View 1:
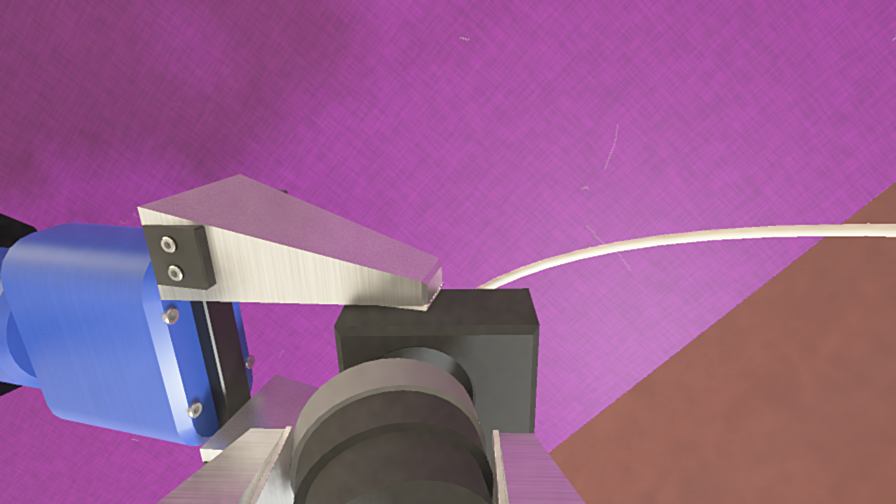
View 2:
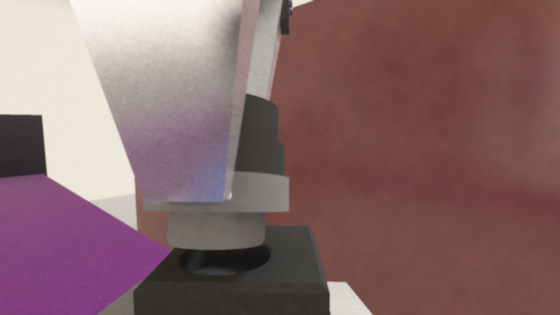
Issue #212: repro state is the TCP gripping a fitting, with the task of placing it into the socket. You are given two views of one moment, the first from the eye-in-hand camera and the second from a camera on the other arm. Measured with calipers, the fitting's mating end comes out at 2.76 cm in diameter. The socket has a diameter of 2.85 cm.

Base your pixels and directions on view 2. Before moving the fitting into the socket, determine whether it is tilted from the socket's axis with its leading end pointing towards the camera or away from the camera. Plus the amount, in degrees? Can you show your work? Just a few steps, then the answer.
Leading end at [217, 242]
10 mm back along its center line: [218, 208]
If it were straight, that would be at [216, 209]
The difference has a component of 1.9 px away from the camera
At about 0.85 px/mm, that's 1.9 / 0.85 = 2.2 mm
Its back end leans asin(2.2 / 10) = 13° that way, so its leading end points towards the camera
Answer: 13° towards

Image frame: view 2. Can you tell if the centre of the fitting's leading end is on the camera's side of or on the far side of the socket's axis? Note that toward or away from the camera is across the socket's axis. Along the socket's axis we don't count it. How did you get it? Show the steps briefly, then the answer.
View 2: leading end at [217, 242], socket at [225, 253]
View 1: leading end at [384, 409], socket at [418, 396]
Let g be the gap along the axis, d the offset away from view 2's camera, and s the offset to the right in view 2
s ≈ -2.5 mm
In view 2 it looks 3.0 mm out along the axis: 0.93 g + 0.38 d = 3.0
In view 1 it looks -7.8 mm across the axis (right is positive): 0.93 d + 0.36 s = -7.8
Solving: g = 6.3 mm, d = -7.4 mm
Answer: Camera's side

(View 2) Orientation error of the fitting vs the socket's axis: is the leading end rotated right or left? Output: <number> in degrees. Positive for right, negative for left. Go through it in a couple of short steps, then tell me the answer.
Leading end at [217, 242]
10 mm back along its center line: [218, 208]
If it were straight, that would be at [216, 209]
The difference has a component of 2.0 px right
At about 3.51 px/mm, that's 2.0 / 3.51 = 0.6 mm
Its back end leans asin(0.6 / 10) = 3° that way, so its leading end points left
Answer: -3

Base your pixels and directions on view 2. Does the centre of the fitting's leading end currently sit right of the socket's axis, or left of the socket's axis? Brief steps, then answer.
Leading end at [217, 242], socket at [225, 253]
Gap along the axis ≈ 6.3 mm
Pushed straight in, it lands at [217, 263]
Its miss has a component of 8.4 px left
Scale that way ≈ 3.35 px/mm
Offset = 8.4 / 3.35 = 2.5 mm
Answer: Left
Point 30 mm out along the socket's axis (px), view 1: [405, 490]
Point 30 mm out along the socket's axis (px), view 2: [224, 159]
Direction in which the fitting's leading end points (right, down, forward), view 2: [-0.01, 0.99, -0.15]
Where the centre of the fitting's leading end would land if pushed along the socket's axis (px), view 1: [387, 393]
